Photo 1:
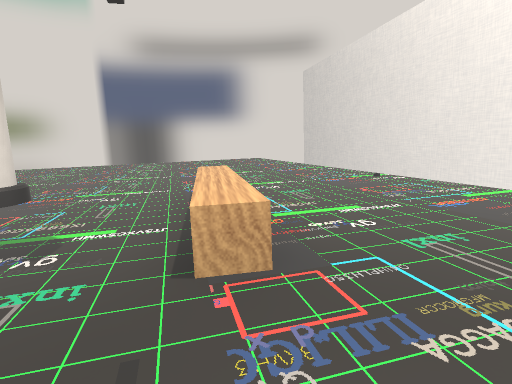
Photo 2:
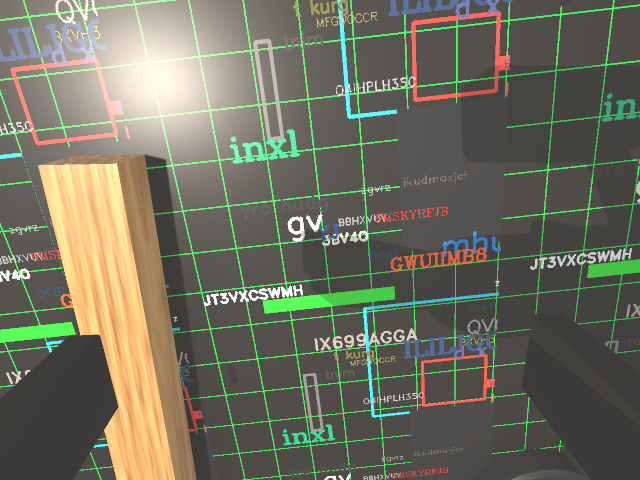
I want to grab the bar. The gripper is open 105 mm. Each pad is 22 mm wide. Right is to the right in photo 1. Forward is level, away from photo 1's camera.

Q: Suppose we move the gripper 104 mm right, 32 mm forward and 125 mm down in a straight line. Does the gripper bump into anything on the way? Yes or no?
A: No
